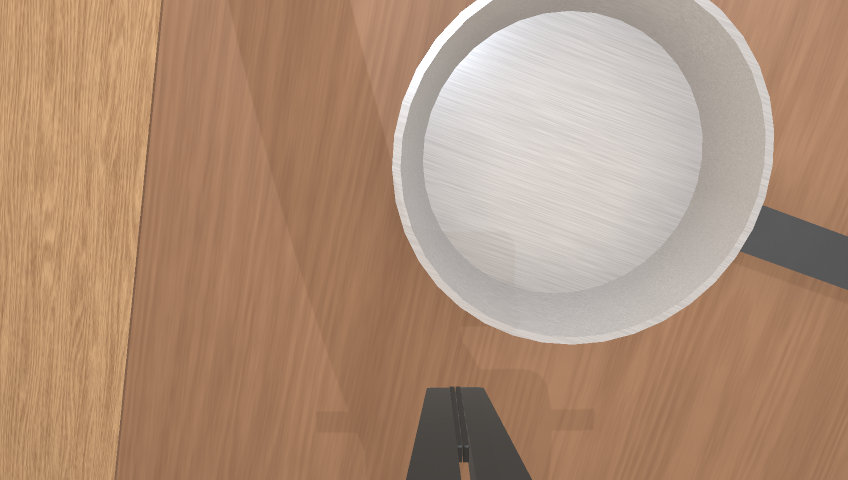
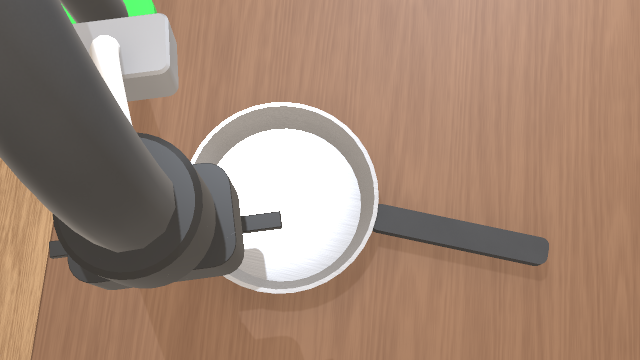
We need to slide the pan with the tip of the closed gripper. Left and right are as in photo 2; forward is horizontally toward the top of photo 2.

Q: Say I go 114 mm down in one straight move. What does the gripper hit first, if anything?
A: The pan
